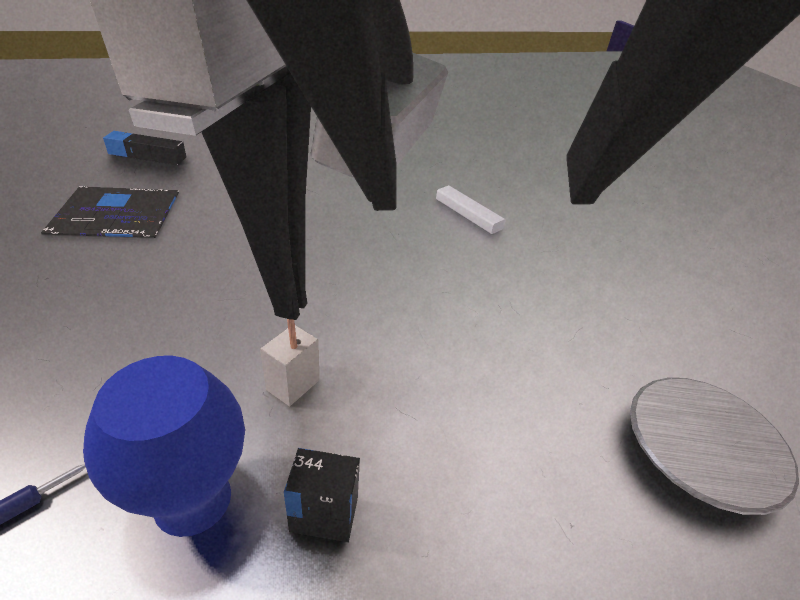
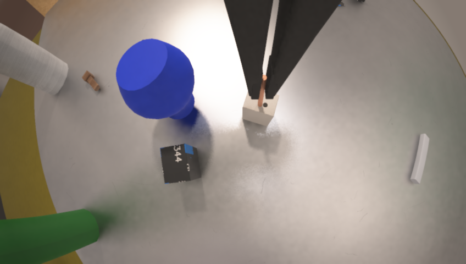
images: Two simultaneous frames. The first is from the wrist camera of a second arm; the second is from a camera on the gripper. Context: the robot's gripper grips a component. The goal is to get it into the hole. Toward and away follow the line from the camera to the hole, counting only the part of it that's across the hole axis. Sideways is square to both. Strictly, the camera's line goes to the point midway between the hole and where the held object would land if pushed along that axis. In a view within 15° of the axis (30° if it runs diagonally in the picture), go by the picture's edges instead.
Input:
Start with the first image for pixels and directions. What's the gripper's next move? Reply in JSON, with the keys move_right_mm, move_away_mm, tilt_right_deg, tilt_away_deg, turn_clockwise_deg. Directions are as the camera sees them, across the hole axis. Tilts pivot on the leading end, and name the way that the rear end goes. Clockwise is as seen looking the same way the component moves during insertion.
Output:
{"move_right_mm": 2.5, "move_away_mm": 4.0, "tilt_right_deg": 2, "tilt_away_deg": 3, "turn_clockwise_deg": 0}
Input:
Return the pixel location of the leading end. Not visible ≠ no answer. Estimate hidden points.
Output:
(293, 346)
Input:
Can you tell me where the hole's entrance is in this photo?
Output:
(297, 341)
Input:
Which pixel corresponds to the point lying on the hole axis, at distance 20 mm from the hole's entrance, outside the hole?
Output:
(296, 317)
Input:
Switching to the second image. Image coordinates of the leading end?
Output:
(259, 104)
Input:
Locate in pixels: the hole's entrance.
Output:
(265, 104)
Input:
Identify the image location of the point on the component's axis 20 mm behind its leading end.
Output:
(261, 95)
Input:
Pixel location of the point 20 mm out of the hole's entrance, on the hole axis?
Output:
(268, 96)
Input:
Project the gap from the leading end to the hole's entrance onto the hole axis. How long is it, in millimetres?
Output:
0.3 mm
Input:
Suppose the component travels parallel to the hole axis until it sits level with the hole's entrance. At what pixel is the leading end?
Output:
(259, 104)
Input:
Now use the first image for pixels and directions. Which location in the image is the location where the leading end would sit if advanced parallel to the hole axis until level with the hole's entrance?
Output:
(294, 346)
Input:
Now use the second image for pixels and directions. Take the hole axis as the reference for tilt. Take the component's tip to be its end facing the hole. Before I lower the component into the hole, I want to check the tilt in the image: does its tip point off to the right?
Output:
Yes
